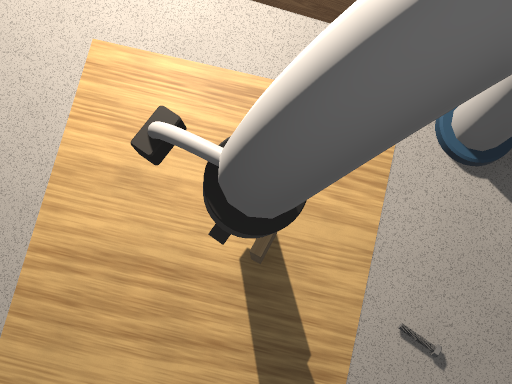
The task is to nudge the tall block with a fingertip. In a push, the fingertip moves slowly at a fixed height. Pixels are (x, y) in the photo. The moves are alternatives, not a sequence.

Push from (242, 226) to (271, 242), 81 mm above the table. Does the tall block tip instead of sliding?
Yes.

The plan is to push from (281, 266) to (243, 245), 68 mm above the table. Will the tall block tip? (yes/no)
yes
